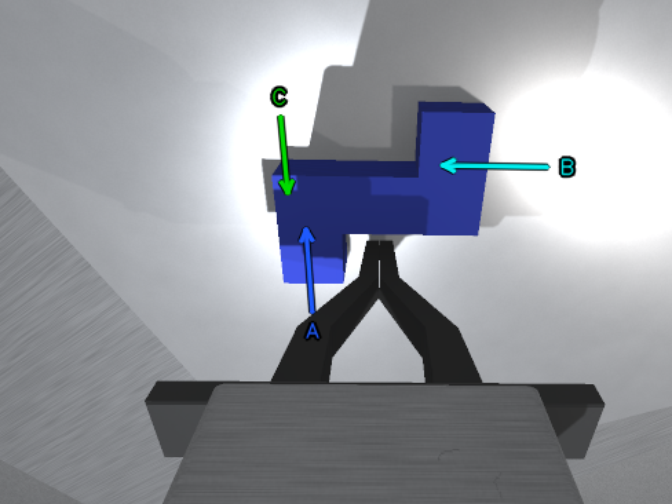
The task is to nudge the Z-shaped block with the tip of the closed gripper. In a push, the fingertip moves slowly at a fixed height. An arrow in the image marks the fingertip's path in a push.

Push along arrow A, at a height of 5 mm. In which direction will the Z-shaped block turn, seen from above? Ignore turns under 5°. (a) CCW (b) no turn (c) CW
c
